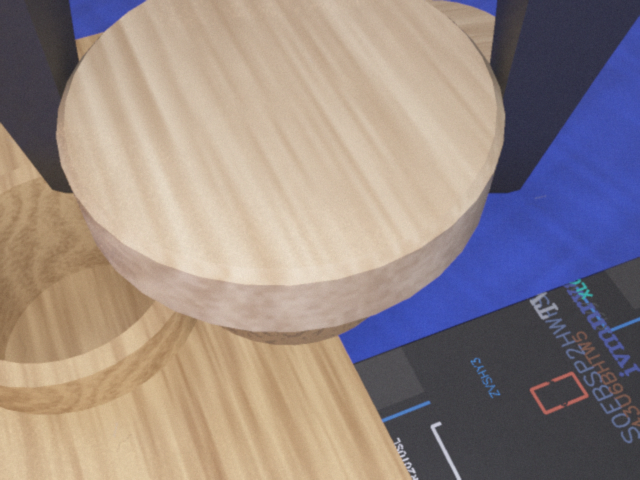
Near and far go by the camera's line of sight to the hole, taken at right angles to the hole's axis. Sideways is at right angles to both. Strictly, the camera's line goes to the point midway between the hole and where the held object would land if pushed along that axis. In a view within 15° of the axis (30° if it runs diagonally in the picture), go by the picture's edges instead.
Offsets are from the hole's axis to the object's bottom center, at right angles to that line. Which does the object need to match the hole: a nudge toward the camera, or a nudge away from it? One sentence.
It needs a nudge away from the camera.
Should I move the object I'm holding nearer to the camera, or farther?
I should move it farther.
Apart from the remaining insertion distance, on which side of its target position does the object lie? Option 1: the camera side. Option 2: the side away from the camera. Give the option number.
1
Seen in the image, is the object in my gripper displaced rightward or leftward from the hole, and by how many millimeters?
Rightward, 30.6 mm
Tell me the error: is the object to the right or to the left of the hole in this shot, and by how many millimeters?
To the right, 30.6 millimeters
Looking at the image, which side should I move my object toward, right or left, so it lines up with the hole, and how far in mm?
Left, 30.6 mm
